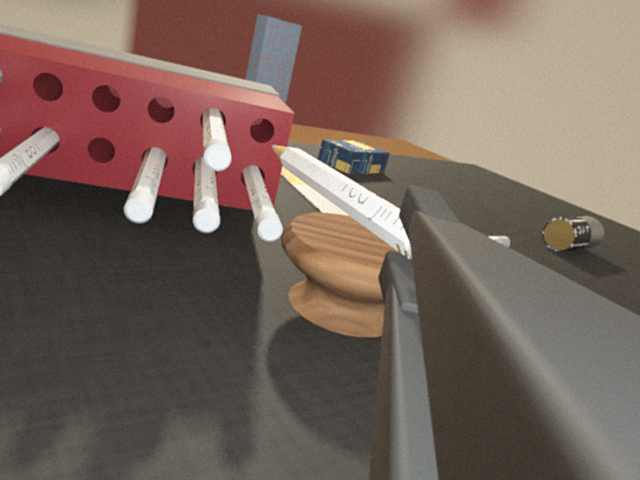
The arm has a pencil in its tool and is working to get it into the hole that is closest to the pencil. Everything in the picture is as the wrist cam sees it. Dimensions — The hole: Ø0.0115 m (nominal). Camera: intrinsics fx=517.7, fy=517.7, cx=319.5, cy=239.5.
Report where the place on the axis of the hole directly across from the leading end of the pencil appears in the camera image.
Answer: (272, 149)

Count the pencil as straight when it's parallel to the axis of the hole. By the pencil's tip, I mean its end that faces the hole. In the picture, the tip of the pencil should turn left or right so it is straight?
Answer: right

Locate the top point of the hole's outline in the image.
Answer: (261, 118)

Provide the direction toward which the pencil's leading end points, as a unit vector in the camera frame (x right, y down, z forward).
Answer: [-0.41, -0.37, 0.83]

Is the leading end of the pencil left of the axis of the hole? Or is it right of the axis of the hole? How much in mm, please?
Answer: Right, 0.3 mm

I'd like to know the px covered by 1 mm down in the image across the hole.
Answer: 2.2

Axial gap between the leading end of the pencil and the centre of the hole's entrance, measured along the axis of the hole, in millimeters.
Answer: Hard to tell when looking along the axis: roughly 18 to 44 mm. A look from the side would help.

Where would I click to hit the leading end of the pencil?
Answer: (273, 146)

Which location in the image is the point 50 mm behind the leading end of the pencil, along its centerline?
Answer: (326, 181)

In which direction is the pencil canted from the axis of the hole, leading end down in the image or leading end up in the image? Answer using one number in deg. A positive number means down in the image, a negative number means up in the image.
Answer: -1

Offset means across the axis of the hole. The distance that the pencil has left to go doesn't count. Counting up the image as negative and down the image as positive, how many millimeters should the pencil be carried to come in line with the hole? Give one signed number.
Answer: +1.2 mm

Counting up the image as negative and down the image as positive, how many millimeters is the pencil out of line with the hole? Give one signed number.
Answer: -1.2 mm

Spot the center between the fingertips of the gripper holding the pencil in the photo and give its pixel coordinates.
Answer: (407, 237)

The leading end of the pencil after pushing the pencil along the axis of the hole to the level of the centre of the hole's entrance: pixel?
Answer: (262, 128)

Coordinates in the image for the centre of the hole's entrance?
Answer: (262, 130)

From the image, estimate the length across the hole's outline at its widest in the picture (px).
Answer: 25 px

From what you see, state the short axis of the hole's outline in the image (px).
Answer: 25 px
